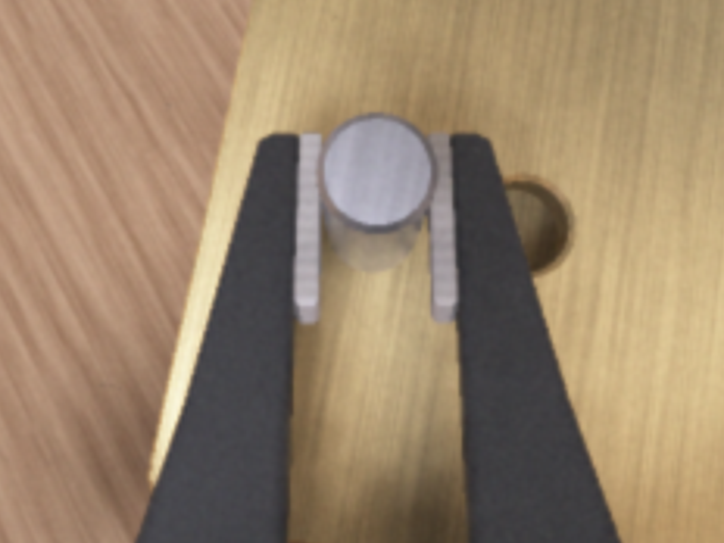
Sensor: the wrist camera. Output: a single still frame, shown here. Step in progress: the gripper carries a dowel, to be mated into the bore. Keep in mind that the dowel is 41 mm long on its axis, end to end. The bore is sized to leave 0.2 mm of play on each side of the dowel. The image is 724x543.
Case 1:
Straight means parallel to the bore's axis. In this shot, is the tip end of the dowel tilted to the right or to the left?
It's tilted to the right.

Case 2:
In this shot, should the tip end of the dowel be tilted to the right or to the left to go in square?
It should be tilted to the left.

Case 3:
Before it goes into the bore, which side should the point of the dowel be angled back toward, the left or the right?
It should be angled back toward the left.

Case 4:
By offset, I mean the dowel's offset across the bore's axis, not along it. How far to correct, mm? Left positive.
-18.3 mm
